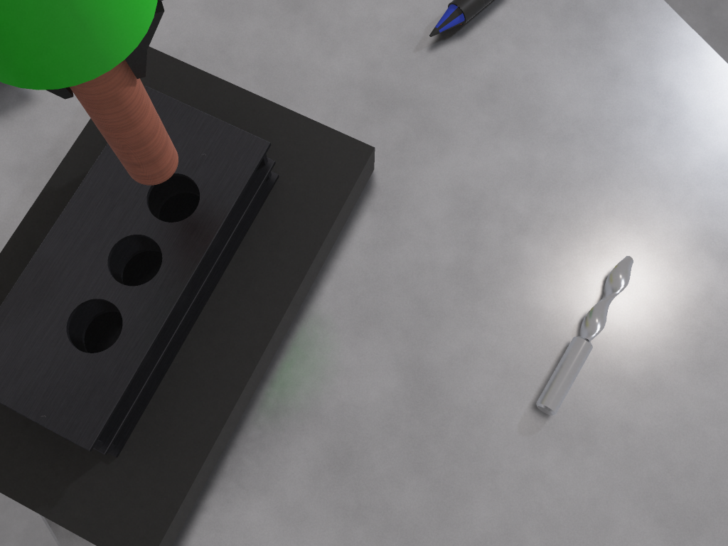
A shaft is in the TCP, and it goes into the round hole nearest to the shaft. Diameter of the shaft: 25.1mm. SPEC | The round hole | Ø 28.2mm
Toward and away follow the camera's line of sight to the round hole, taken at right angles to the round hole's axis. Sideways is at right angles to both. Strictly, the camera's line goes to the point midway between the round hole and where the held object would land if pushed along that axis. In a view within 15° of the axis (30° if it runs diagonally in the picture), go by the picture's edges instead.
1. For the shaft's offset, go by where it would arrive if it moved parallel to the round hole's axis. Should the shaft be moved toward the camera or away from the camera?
toward the camera
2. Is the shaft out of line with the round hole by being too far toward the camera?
No
